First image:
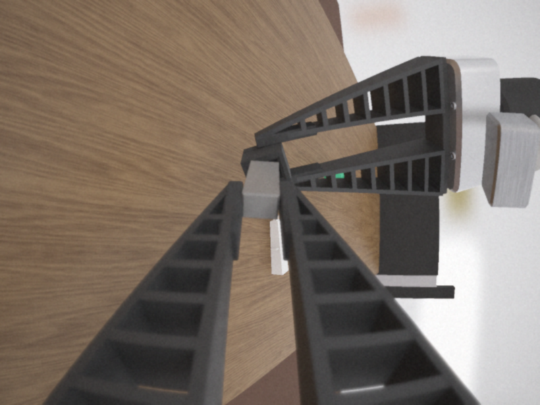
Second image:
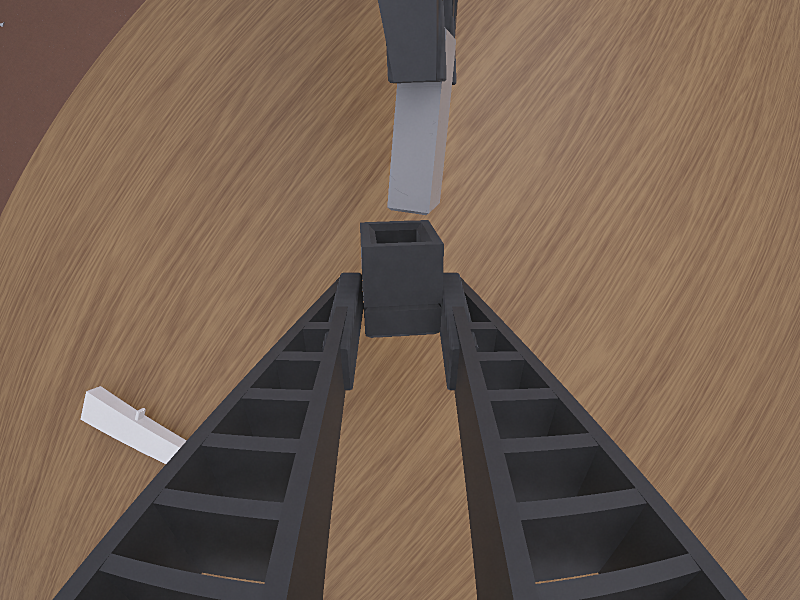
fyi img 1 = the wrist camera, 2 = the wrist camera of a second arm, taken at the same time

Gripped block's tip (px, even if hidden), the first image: (264, 170)
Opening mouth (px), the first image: (266, 173)
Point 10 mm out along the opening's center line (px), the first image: (266, 180)
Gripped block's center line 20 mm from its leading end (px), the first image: (262, 183)
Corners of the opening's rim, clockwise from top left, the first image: (249, 167), (276, 159), (283, 178), (256, 186)
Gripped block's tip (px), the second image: (414, 207)
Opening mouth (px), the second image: (398, 232)
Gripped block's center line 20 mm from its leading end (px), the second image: (421, 130)
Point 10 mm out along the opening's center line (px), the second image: (397, 194)
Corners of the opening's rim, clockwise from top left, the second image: (374, 225), (416, 223), (424, 239), (377, 241)
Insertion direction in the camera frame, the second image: [0.01, 0.91, 0.42]
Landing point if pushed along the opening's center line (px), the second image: (414, 231)
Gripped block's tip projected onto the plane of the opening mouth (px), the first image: (264, 166)
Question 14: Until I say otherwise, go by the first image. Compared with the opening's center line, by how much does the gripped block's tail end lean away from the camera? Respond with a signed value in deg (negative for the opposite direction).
-5.0
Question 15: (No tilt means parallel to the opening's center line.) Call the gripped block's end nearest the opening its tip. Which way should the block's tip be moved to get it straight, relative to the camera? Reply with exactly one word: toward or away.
toward
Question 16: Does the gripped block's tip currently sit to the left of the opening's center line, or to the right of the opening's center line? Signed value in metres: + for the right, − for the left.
-0.0013
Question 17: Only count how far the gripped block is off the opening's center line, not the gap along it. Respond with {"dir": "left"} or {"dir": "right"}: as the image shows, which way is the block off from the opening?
{"dir": "left"}
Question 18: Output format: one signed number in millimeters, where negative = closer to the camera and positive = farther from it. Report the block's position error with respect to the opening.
-4.1
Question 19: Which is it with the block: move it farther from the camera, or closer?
Move it farther from the camera, 4.1 mm.
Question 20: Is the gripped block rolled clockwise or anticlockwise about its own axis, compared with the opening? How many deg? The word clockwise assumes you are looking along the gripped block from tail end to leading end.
21.3° clockwise
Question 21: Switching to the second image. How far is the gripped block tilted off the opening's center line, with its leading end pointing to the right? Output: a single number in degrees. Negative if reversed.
-5.2
